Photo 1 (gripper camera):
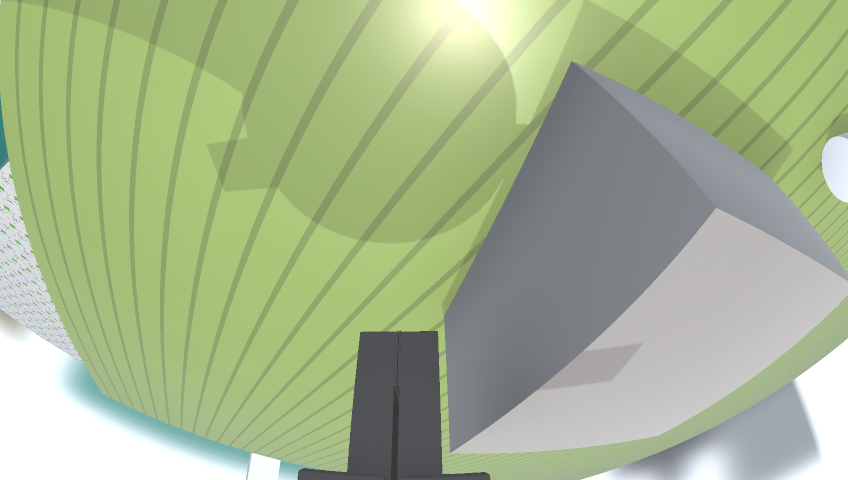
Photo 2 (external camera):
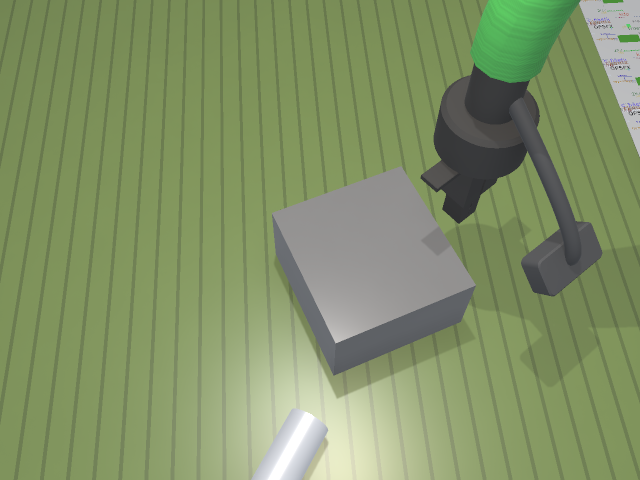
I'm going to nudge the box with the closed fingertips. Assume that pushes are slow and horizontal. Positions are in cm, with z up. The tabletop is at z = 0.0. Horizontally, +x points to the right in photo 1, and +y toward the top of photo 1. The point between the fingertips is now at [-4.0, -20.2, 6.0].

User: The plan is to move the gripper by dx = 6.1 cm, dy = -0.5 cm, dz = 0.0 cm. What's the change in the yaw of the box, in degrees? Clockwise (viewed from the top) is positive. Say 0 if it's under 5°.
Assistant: 0

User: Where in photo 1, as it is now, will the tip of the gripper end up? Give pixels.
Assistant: [571, 348]

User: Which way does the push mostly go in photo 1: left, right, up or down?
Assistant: right

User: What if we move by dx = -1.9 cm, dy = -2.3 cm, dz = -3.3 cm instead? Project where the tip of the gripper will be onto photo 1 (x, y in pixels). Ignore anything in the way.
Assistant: [363, 308]

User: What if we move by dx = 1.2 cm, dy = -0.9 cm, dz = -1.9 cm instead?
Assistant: [435, 317]

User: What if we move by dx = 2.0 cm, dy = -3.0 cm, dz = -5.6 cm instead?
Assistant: [448, 277]

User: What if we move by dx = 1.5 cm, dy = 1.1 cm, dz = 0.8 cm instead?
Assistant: [450, 354]
